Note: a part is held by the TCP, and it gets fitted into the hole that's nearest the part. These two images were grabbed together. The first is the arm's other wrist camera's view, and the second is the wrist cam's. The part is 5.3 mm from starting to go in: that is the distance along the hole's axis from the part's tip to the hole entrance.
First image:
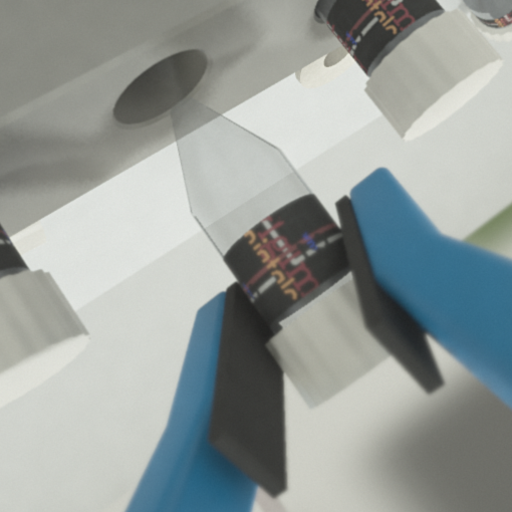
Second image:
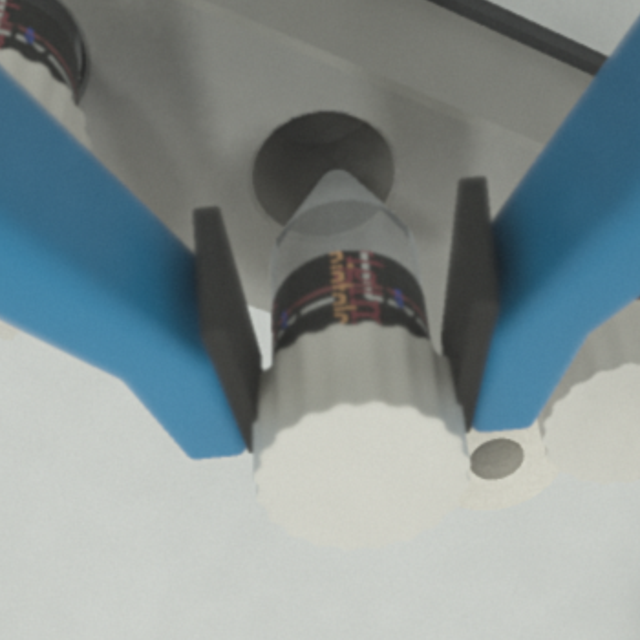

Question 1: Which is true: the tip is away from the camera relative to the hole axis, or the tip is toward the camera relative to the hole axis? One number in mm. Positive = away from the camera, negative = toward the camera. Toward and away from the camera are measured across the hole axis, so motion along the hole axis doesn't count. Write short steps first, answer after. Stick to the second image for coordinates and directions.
The second image: tip at x=337, y=185, hole at x=323, y=179
The first image: tip at x=181, y=106, hole at x=163, y=91
Let g be the gap along the axis, d the offset away from the second image's camera, and s the offset to the right in the second image
s ≈ 1.7 mm
In the second image it looks 0.8 mm out along the axis: 0.57 g + 0.82 d - 0.01 s = 0.8
In the first image it looks 3.6 mm out along the axis: 0.91 g + 0.4 d - 0.11 s = 3.6
Solving: g = 5.4 mm, d = -2.7 mm
Answer: -2.7

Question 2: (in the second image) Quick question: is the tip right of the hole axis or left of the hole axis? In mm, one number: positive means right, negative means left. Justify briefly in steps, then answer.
Tip at x=337, y=185, hole at x=323, y=179
Gap along the axis ≈ 5.3 mm
Pushed straight in, it lands at x=335, y=160
Its miss has a component of 12.9 px right
Scale that way ≈ 7.8 px/mm
Offset = 12.9 / 7.8 = 1.7 mm
Answer: 1.7

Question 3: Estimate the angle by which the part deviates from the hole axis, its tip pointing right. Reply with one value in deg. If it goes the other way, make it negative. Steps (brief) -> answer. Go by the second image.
Tip at x=337, y=185
50 mm back along its center line: x=361, y=477
If it were straight, that would be at x=362, y=479
The difference has a component of 0.8 px left
At about 9.91 px/mm, that's 0.8 / 9.91 = 0.1 mm
Its back end leans asin(0.1 / 50) = 0° that way
Answer: 0

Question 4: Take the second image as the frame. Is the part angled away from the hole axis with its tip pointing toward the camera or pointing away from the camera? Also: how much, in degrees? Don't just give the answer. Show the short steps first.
Tip at x=337, y=185
50 mm back along its center line: x=361, y=477
If it were straight, that would be at x=362, y=479
The difference has a component of 1.9 px toward the camera
At about 6.7 px/mm, that's 1.9 / 6.7 = 0.3 mm
Its back end leans asin(0.3 / 50) = 0° that way
Answer: 0 degrees
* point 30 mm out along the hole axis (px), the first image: x=267, y=234
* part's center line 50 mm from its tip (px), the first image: x=367, y=363
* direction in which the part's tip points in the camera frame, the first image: [-0.58, -0.80, 0.17]
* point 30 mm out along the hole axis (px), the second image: x=335, y=334
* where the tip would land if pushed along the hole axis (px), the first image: x=163, y=81
